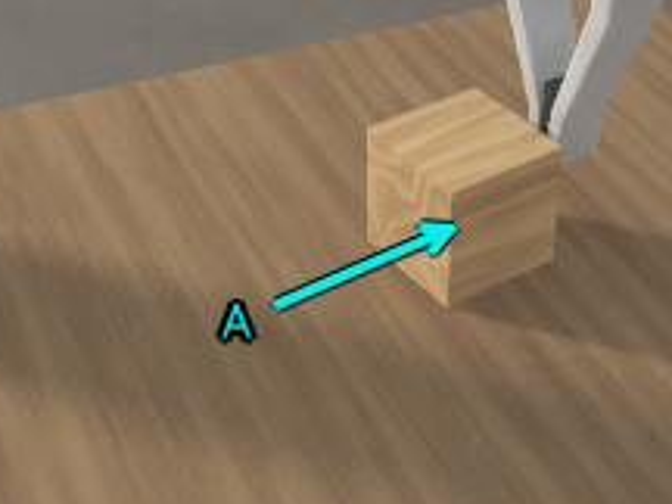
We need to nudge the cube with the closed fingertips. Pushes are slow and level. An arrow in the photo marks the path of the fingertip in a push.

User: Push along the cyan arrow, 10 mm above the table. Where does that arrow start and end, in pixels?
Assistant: From [277, 304] to [450, 228]

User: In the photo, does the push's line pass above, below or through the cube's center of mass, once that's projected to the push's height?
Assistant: Through it

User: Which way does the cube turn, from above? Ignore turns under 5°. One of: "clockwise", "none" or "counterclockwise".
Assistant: none
